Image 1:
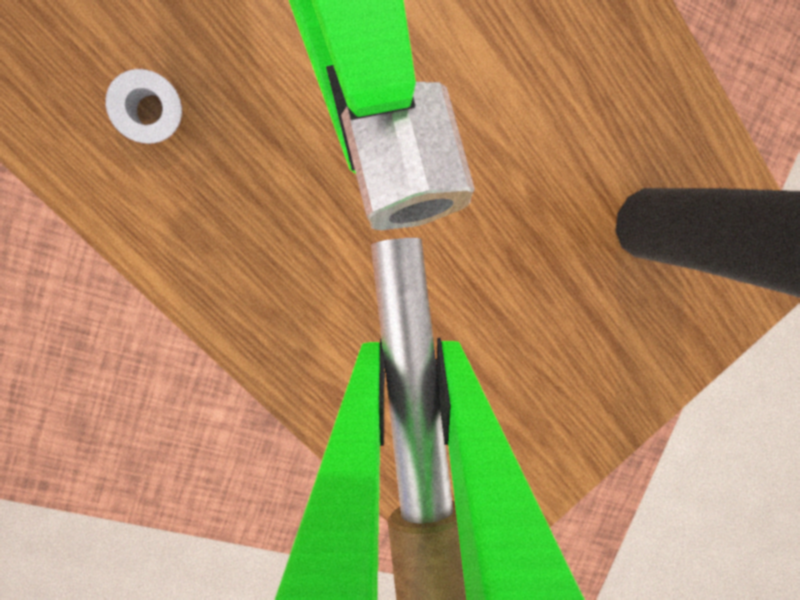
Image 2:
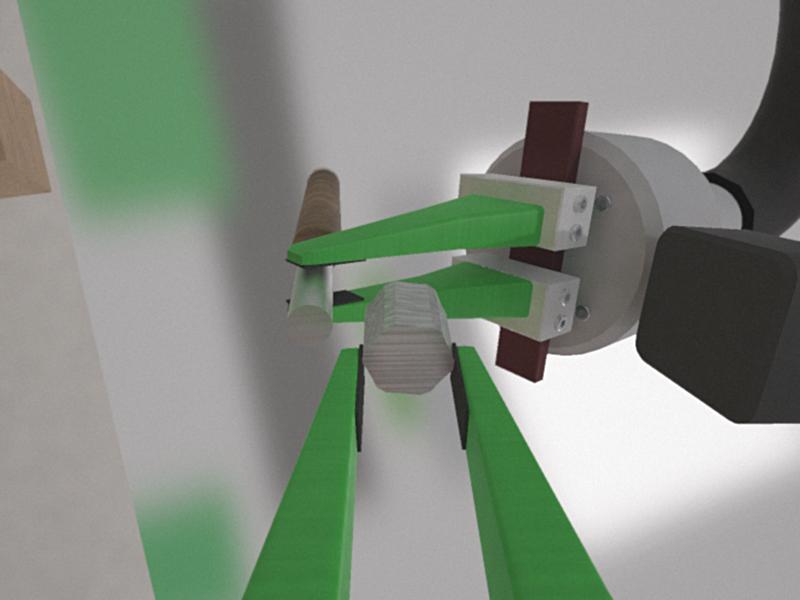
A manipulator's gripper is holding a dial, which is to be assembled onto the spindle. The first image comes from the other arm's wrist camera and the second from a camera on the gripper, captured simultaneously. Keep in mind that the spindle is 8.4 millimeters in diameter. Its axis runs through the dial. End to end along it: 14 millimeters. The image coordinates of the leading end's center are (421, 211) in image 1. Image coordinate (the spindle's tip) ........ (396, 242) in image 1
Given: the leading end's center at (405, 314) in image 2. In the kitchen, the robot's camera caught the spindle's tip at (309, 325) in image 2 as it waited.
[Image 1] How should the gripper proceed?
Swing the dial's rear end 7.7° to the right and 4.2° toward the viewer, pivoting on its leading end. Shift the dial 4 mm to the left and 17 mm away from the viewer. Then guide it straight on.
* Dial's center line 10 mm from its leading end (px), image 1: (402, 139)
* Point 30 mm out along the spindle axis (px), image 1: (376, 63)
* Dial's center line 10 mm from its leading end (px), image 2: (407, 346)
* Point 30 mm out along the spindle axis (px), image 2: (299, 427)
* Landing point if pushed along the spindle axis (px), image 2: (404, 311)
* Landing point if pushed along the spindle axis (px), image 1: (422, 220)

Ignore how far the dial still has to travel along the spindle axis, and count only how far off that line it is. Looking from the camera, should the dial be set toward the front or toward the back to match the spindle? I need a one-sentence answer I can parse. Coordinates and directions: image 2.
It should be set toward the back.

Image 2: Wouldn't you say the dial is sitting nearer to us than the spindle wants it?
Yes
